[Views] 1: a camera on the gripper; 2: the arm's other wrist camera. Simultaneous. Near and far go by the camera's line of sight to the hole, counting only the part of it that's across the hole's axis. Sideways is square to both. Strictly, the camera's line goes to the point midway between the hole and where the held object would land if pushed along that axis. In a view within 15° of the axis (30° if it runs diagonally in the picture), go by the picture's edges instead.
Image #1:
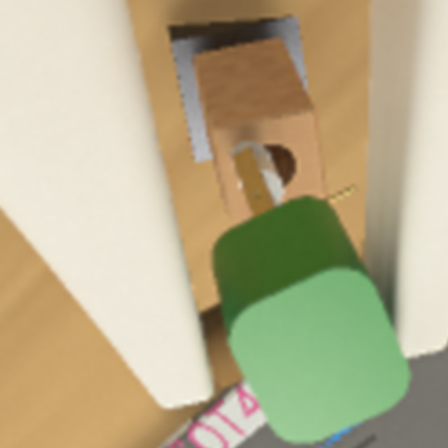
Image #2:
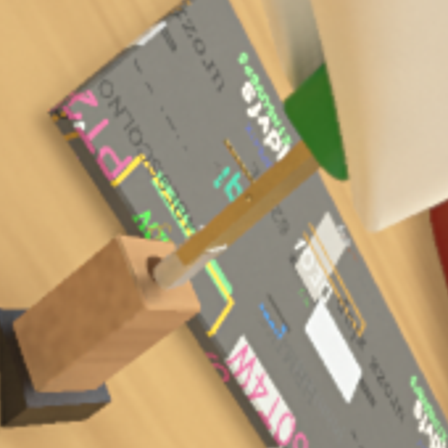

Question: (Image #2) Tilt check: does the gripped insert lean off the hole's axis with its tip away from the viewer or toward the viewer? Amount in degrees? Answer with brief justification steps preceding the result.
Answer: If it were straight, the gripped insert would be seen about 57° from end-on
It's seen about 53° from end-on
Its tail end leans 57 - 53 = 4° toward the viewer, so its tip points away from the viewer
=> away, 4°
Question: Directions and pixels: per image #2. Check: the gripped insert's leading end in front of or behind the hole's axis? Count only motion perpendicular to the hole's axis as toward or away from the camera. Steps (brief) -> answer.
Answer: Image #2: tip at x=168, y=279, hole at x=161, y=272
Image #1: tip at x=248, y=162, hole at x=271, y=167
Let g be the gap along the axis, d the offset away from image #2's camera, and s the offset downward in image #2
s ≈ 1.2 mm
In image #2 it looks 0.1 mm out along the axis: 0.84 g + 0.54 d = 0.1
In image #1 it looks -1.3 mm out along the axis: 0.43 g + 0.86 d + 0.28 s = -1.3
Solving: g = 2.0 mm, d = -2.9 mm
=> in front
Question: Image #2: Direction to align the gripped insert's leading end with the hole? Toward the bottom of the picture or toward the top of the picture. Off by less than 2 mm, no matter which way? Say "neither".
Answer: neither
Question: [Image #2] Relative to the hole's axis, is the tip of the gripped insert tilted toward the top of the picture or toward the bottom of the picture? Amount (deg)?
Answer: down, 3°
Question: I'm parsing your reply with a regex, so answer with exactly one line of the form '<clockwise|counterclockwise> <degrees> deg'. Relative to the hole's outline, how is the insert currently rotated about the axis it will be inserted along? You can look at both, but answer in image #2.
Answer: counterclockwise 14 deg
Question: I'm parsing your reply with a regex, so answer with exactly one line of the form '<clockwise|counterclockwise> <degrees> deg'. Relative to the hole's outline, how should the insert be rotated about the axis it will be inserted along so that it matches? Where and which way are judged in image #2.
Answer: clockwise 14 deg
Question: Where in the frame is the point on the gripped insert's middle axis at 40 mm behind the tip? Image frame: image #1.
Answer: x=313, y=337
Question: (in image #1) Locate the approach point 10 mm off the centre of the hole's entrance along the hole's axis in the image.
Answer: x=287, y=210
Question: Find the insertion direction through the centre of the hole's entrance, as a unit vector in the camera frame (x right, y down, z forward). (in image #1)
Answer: [-0.14, -0.61, 0.78]
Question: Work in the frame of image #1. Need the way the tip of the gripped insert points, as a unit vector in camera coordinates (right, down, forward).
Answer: [-0.13, -0.54, 0.83]
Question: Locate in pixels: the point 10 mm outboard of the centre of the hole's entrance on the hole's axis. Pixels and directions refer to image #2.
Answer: x=216, y=229
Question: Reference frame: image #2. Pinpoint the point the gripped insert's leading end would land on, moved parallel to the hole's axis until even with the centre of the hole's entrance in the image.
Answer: x=157, y=287
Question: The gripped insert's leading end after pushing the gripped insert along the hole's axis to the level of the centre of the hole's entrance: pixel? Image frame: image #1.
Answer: x=246, y=154
